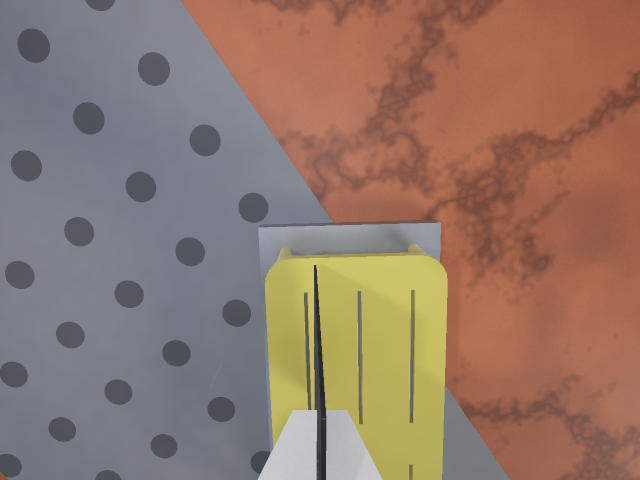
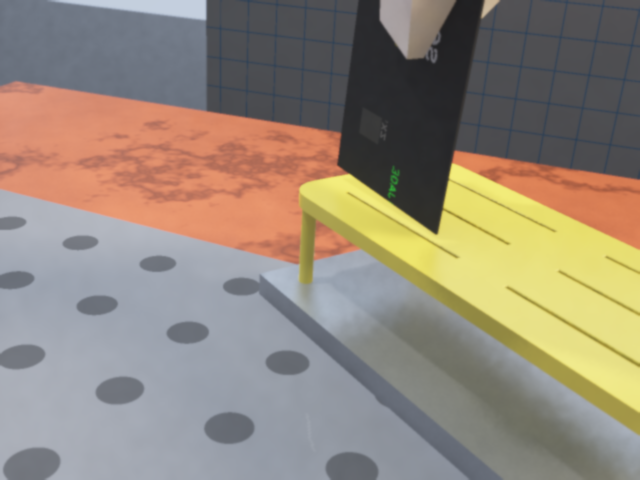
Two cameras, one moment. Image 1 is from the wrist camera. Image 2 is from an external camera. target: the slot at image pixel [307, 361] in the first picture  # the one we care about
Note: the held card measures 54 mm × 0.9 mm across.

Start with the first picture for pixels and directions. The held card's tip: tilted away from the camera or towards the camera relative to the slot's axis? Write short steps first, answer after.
Tip at (315, 334)
50 mm back along its center line: (318, 420)
If it were straight, that would be at (313, 410)
The difference has a component of 10.4 px away from the camera
At about 3.47 px/mm, that's 10.4 / 3.47 = 3.0 mm
Its back end leans asin(3.0 / 50) = 3° that way, so its tip points towards the camera
Answer: Towards
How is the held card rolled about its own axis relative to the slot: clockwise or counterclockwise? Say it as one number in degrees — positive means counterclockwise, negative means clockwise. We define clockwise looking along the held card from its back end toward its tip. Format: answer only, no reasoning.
-2
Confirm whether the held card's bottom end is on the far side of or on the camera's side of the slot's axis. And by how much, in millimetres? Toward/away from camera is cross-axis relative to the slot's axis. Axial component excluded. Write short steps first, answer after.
The first picture: tip at (315, 334), slot at (307, 361)
The second picture: tip at (383, 197), slot at (398, 222)
Let g be the gap along the axis, d the offset away from the first picture's camera, and s the offset to the right in the first picture
s ≈ 2.4 mm
In the first picture it looks -9.7 mm out along the axis: 0.44 g + 0.9 d - 0.01 s = -9.7
In the second picture it looks 7.1 mm out along the axis: 0.92 g - 0.32 d + 0.24 s = 7.1
Solving: g = 2.9 mm, d = -12.2 mm
Answer: 12.2 mm to the camera's side
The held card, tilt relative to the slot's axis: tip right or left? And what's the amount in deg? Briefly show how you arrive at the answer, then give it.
Tip at (315, 334)
50 mm back along its center line: (318, 420)
If it were straight, that would be at (313, 410)
The difference has a component of 5.7 px right
At about 3.82 px/mm, that's 5.7 / 3.82 = 1.5 mm
Its back end leans asin(1.5 / 50) = 2° that way, so its tip points left
Answer: 2 degrees left
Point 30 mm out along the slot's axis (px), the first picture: (305, 404)
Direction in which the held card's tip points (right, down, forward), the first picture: [-0.03, -0.25, 0.97]
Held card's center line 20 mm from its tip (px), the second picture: (393, 138)
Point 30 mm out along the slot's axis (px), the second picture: (408, 127)
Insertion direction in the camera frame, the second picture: [-0.06, 0.90, 0.42]
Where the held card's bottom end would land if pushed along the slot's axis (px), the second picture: (382, 206)
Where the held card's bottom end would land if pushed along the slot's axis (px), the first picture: (315, 331)
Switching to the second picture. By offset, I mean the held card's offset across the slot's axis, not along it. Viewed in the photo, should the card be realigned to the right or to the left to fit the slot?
Right
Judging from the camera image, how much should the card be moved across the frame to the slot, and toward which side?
5.2 mm toward the right
